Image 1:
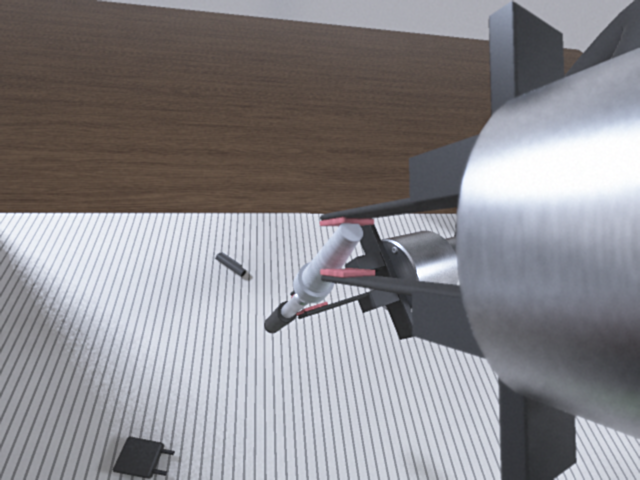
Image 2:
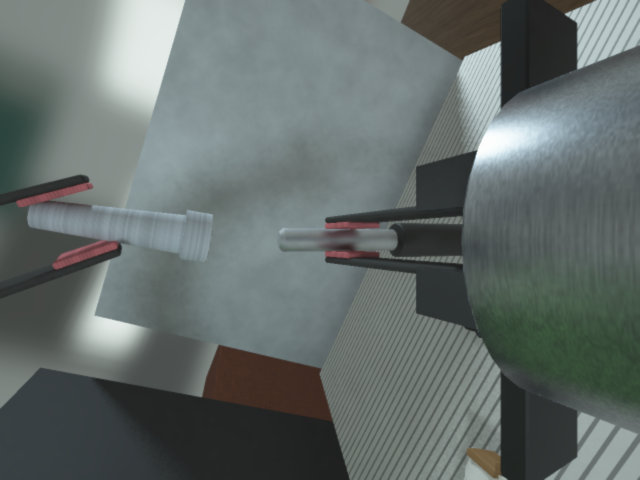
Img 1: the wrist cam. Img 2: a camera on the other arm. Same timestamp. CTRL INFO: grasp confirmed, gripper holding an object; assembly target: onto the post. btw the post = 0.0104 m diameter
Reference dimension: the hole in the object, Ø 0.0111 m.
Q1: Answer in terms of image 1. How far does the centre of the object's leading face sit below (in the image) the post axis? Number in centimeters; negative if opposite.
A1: 0.02

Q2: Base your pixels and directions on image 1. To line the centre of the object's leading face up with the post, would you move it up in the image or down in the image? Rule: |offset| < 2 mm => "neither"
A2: neither

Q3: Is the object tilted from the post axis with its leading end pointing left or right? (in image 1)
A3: left

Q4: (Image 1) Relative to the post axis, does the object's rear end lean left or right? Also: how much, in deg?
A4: right, 2°

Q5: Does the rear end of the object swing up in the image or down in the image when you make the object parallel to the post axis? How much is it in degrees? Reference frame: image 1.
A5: down, 10°

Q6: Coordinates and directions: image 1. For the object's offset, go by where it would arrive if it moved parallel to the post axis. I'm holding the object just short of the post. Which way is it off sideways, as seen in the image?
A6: Left.

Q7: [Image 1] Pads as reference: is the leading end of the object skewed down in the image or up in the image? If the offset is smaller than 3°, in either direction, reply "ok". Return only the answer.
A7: down
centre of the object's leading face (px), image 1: (311, 286)
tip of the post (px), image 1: (304, 296)
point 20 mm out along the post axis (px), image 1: (311, 289)
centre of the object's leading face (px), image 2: (208, 238)
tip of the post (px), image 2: (278, 239)
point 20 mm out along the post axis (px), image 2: (231, 239)
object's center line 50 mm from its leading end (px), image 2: (60, 217)
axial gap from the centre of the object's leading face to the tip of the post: 2.90 cm
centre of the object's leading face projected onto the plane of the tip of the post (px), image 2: (277, 238)
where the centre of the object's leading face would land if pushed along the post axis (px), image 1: (299, 297)

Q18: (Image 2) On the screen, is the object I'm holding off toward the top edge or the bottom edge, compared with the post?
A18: top

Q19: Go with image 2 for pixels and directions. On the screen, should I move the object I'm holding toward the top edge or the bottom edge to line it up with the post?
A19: bottom
